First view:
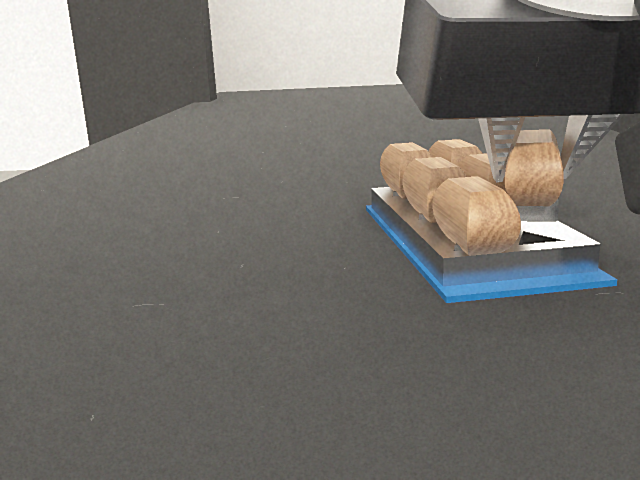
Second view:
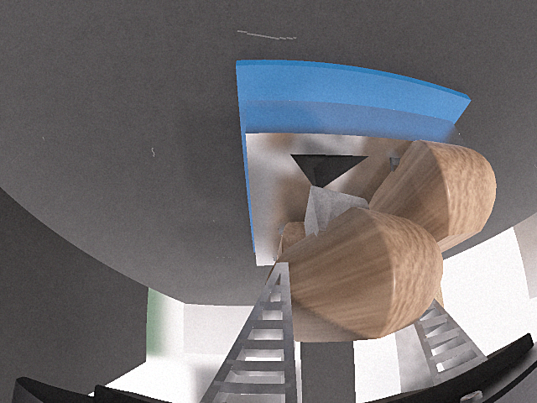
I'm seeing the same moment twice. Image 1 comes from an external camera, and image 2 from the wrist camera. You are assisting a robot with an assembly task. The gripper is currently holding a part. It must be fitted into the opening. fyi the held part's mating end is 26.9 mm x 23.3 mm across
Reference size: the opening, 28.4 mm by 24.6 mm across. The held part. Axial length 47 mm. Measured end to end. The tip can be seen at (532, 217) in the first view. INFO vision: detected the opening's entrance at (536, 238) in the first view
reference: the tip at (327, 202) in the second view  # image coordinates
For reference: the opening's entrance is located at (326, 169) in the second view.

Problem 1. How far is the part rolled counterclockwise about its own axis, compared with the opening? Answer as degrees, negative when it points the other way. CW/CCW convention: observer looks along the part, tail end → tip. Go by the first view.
-25

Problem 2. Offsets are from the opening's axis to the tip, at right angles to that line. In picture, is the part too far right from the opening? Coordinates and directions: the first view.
No

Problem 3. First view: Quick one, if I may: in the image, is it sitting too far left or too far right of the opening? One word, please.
left

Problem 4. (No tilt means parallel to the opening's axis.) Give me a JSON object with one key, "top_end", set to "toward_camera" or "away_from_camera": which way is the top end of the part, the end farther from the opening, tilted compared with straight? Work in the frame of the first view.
{"top_end": "toward_camera"}

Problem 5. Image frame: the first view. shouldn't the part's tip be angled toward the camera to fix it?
yes

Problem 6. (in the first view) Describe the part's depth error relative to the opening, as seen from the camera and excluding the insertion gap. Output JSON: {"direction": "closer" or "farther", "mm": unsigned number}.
{"direction": "farther", "mm": 5.2}

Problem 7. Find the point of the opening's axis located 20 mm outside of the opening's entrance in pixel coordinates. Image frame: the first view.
(538, 204)

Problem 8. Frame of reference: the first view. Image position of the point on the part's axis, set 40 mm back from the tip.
(533, 148)

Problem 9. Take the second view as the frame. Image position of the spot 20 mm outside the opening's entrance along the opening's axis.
(335, 219)

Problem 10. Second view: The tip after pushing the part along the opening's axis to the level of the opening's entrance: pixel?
(322, 178)

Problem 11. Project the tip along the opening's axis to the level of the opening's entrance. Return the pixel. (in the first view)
(531, 235)
